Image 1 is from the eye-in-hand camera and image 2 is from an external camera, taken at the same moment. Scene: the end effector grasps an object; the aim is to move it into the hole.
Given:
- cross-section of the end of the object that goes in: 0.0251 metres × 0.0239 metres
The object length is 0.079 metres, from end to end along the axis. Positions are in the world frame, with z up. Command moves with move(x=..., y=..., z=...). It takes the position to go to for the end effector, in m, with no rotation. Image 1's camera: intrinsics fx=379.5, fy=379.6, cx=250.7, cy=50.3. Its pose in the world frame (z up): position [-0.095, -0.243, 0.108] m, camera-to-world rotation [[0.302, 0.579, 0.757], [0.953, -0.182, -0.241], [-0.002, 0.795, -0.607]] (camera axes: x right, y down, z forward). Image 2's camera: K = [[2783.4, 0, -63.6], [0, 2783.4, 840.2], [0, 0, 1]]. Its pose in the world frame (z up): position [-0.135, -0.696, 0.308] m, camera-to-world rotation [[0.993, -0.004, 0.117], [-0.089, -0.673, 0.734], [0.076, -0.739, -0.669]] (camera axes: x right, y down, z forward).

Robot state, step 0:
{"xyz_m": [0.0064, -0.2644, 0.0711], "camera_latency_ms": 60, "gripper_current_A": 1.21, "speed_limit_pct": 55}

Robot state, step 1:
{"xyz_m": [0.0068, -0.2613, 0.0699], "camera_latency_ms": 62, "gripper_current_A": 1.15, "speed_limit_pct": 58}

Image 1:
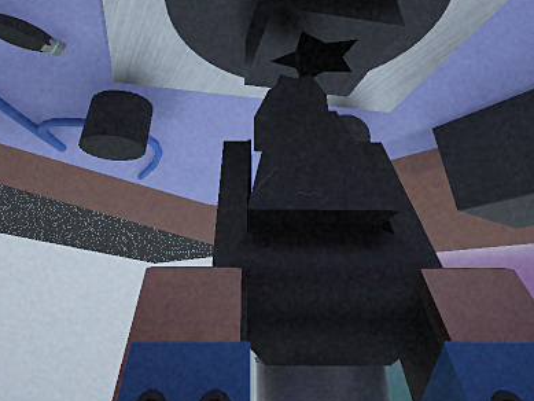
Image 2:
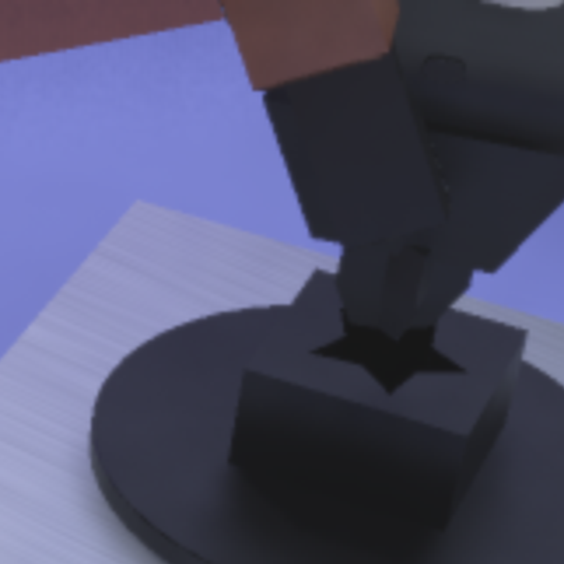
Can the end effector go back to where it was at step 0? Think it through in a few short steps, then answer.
Now at [0.0068, -0.2613, 0.0699]
Move by [-0.0004, -0.0031, 0.0012]
x: 0.0068 - 0.0004 = 0.0064
y: -0.2613 - 0.0031 = -0.2644
z: 0.0699 + 0.0012 = 0.0711
Final answer: move(x=0.0064, y=-0.2644, z=0.0711)
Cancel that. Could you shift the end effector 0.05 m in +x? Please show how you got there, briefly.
Now at [0.0068, -0.2613, 0.0699]
Move by [0.0500, 0.0000, 0.0000]
x: 0.0068 + 0.0500 = 0.0568
y: -0.2613 + 0.0000 = -0.2613
z: 0.0699 + 0.0000 = 0.0699
Final answer: move(x=0.0568, y=-0.2613, z=0.0699)
